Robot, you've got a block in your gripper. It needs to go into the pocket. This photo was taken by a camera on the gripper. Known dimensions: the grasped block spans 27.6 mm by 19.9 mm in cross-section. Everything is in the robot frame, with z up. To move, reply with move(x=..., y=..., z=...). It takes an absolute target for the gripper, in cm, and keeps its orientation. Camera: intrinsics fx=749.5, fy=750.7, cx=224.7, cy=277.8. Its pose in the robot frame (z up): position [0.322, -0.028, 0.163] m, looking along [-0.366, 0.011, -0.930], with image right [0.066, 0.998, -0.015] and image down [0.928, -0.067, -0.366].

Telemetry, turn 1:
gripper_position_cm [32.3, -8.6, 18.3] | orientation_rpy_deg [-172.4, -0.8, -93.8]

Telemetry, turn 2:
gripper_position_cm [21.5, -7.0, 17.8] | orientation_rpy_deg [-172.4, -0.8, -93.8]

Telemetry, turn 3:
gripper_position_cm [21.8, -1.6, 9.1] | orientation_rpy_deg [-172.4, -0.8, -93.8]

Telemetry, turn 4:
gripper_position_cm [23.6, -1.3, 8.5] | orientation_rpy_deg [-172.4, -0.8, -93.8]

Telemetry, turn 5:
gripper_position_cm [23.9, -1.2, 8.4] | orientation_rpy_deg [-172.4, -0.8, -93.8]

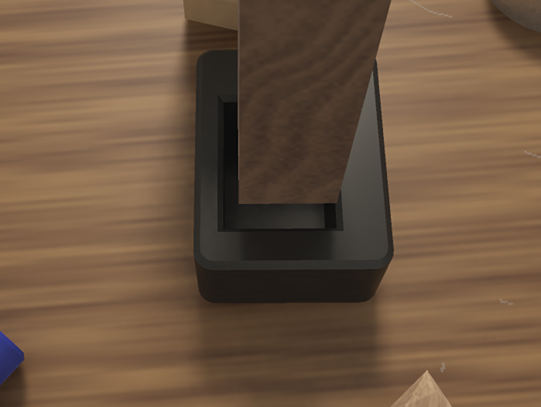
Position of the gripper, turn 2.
[21.5, -7.0, 17.8]
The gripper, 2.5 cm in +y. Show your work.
Now at [23.9, -1.2, 8.4]
Move by [0.0, 2.5, 0.0]
x: 23.9 + 0.0 = 23.9
y: -1.2 + 2.5 = 1.3
z: 8.4 + 0.0 = 8.4
So: move(x=23.9, y=1.3, z=8.4)
